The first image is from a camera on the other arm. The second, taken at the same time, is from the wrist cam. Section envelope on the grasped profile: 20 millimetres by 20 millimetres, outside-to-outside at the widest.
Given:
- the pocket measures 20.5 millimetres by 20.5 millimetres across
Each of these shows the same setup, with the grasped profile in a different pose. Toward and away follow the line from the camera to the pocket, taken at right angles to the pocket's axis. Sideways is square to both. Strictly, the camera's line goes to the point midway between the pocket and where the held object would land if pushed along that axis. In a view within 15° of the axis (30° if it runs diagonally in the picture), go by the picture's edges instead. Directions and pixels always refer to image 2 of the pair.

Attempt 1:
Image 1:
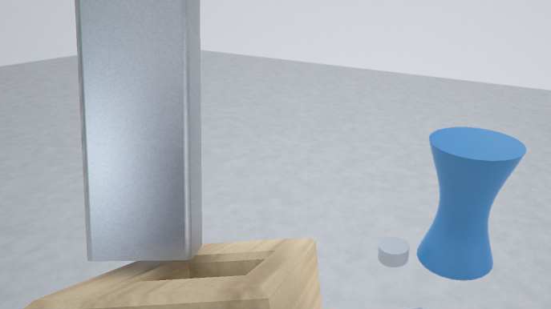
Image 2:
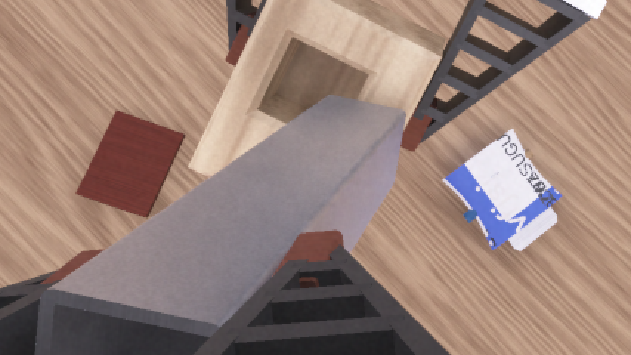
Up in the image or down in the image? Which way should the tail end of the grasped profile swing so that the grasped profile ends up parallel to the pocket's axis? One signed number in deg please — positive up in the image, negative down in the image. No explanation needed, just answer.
-2
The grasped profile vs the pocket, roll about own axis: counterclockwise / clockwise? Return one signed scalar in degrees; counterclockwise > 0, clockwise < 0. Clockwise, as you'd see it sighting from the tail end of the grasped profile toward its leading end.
17
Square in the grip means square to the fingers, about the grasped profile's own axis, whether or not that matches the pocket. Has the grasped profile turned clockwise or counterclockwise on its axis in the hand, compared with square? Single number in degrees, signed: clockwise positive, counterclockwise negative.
16
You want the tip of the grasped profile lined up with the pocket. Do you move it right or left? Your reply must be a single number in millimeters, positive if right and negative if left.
-11.6
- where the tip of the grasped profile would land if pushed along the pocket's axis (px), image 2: (361, 137)

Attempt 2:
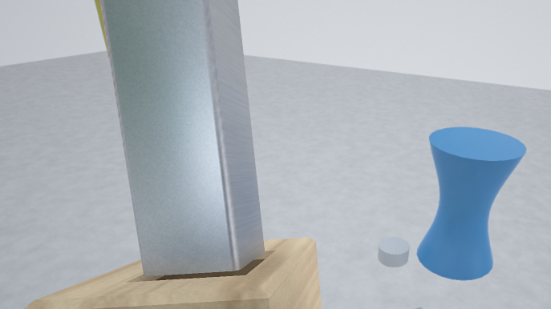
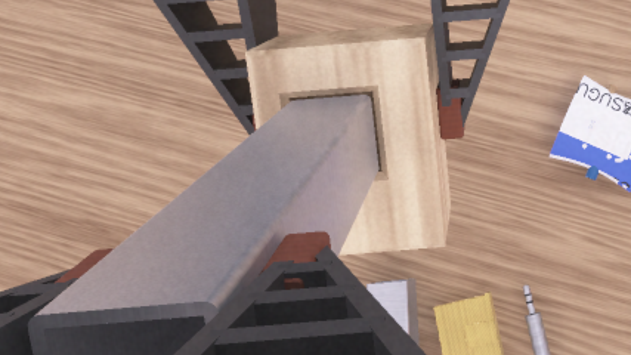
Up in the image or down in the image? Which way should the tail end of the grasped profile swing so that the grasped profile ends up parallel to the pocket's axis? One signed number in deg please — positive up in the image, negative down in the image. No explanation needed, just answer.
0
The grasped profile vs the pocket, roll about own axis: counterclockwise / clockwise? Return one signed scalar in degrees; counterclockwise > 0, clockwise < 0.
0
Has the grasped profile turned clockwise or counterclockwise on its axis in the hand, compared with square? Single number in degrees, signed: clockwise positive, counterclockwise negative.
0
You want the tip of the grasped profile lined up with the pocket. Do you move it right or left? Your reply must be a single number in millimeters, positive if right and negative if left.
0.0
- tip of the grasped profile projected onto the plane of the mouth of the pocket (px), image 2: (334, 137)

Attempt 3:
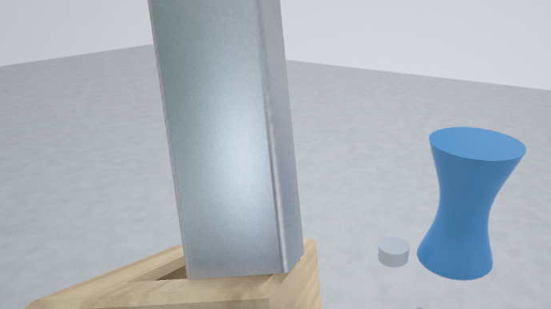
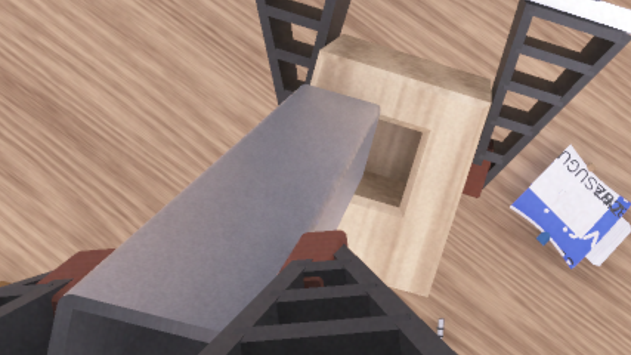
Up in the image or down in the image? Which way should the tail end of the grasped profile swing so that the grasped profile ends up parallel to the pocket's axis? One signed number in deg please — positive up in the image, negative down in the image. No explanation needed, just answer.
1
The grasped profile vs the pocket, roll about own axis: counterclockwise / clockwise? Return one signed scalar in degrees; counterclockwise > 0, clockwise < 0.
1
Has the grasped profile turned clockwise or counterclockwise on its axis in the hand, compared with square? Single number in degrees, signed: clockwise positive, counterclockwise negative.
21
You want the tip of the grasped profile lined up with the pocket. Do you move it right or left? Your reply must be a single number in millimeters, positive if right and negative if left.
9.0
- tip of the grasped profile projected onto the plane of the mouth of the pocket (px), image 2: (331, 132)

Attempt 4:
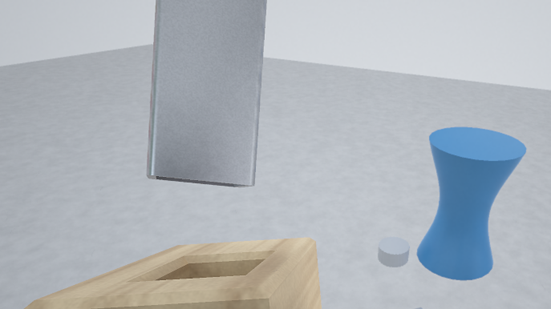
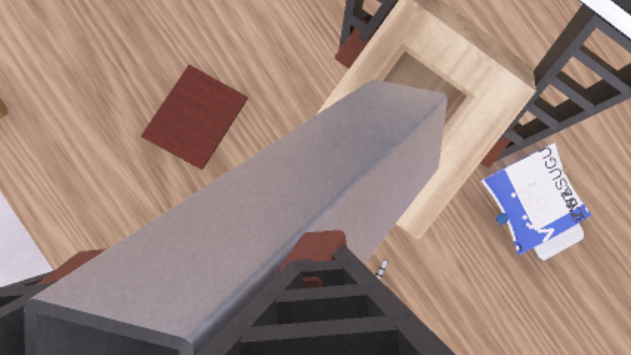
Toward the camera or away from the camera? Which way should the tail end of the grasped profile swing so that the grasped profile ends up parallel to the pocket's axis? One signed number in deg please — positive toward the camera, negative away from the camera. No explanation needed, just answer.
5
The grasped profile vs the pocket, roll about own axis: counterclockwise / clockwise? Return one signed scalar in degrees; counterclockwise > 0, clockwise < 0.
29
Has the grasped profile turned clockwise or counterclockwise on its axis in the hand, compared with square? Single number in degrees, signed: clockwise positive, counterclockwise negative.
13
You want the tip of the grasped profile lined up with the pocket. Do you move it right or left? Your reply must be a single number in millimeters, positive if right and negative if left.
0.0
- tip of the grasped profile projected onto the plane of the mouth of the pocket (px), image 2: (413, 105)

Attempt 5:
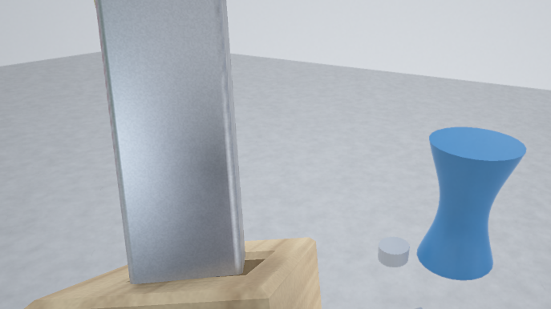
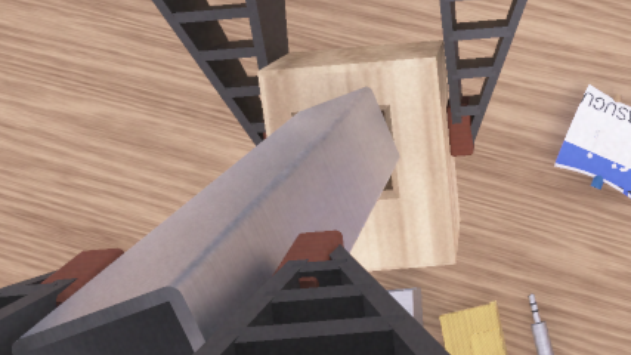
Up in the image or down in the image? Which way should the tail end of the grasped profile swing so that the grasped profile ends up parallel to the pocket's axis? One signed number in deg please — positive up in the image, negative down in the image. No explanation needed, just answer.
0
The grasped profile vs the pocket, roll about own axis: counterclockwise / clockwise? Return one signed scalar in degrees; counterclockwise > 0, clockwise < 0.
16
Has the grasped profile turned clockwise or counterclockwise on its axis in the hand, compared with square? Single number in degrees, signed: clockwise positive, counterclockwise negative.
-16
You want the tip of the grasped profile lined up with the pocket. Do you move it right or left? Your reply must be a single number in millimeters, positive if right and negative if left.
-0.8
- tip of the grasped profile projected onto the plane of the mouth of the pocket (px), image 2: (348, 136)
